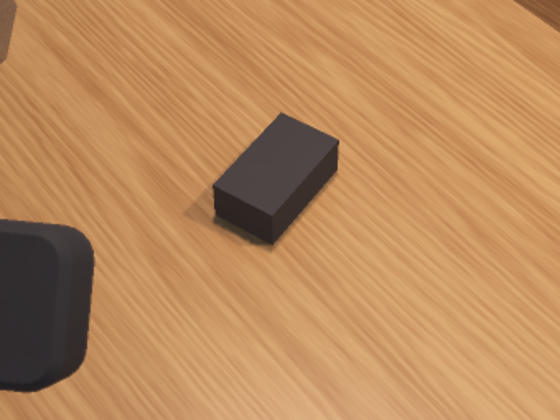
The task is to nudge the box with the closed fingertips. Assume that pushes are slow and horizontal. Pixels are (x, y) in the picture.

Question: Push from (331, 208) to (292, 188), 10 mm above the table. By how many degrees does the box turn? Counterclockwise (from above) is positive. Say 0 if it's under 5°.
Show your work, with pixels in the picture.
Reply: In the picture, it goes mostly left.
The center of mass is at (277, 177). Projected to the push's height, it's at (277, 182).
The push's line passes through the center of mass.
Pushing left, through the center of mass, slides it with almost no turn.
Answer: 0
